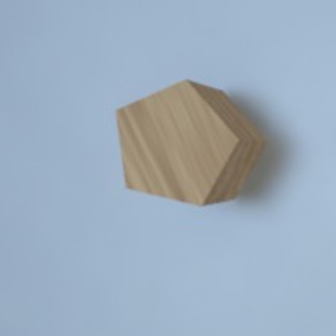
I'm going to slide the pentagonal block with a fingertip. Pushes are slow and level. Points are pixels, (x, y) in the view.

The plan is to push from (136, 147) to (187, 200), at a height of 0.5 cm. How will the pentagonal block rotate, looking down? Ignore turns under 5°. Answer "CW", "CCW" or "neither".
CCW
